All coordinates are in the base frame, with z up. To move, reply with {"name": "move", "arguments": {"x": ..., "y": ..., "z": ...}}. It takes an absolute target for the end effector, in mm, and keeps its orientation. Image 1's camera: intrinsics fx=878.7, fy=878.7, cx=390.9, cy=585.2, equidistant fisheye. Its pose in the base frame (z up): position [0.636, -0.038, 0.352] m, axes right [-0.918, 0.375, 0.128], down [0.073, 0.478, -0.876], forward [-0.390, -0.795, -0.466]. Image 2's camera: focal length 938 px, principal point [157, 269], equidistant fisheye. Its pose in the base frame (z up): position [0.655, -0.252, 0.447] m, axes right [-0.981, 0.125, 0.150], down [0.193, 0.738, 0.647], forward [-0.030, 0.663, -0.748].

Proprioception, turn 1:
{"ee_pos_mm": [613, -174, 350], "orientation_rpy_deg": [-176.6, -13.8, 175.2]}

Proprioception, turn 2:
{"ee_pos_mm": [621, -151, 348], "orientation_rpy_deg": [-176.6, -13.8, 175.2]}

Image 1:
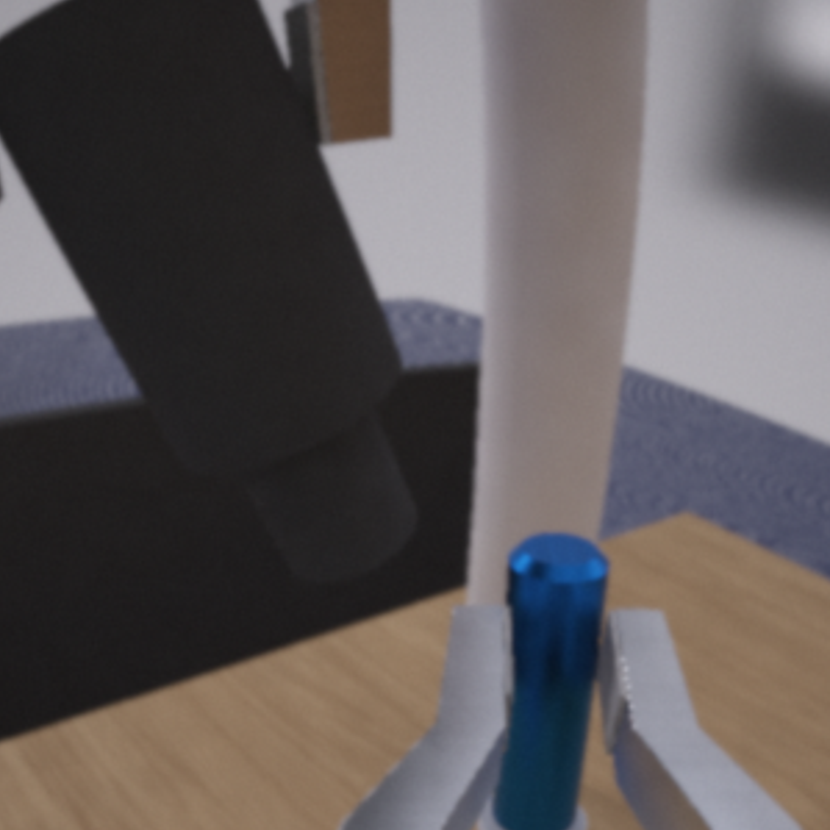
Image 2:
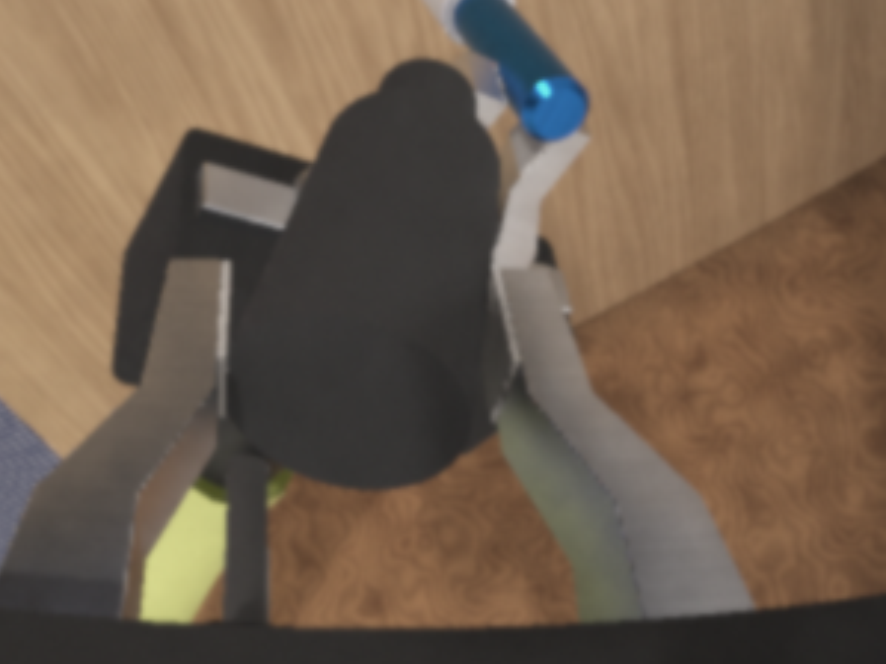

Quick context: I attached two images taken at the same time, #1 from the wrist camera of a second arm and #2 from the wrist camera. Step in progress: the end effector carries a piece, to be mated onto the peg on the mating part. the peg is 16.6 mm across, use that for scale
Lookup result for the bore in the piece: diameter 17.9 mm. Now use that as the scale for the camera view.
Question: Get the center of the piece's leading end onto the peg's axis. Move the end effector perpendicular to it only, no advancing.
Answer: {"name": "move", "arguments": {"x": 589, "y": -143, "z": 352}}
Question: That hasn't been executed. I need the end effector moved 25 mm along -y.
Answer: {"name": "move", "arguments": {"x": 621, "y": -176, "z": 348}}
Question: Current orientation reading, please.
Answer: [-176.6, -13.8, 175.2]
